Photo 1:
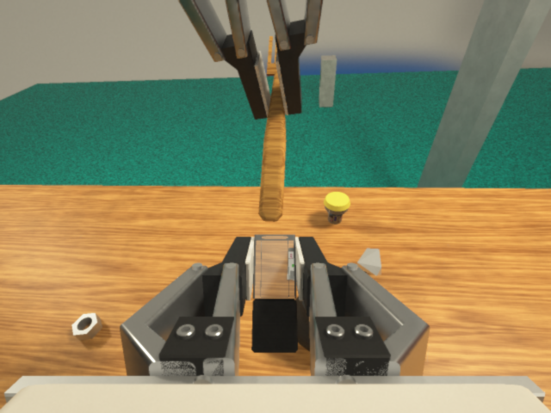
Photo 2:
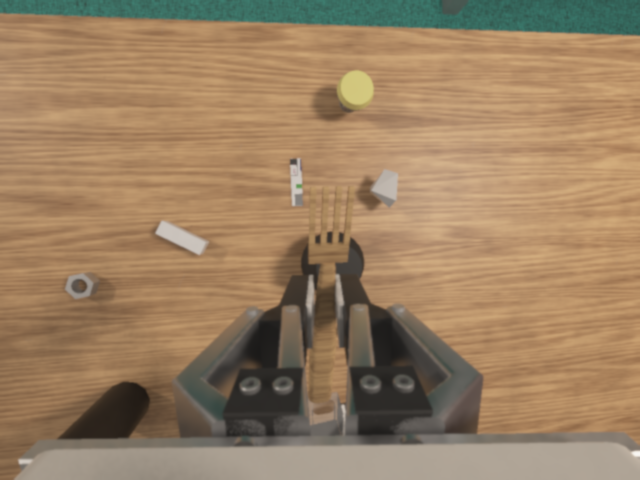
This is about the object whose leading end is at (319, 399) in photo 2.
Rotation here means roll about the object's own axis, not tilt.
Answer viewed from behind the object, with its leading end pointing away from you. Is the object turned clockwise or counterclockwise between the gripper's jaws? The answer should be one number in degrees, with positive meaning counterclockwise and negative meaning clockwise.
8
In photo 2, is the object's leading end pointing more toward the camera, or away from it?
Away
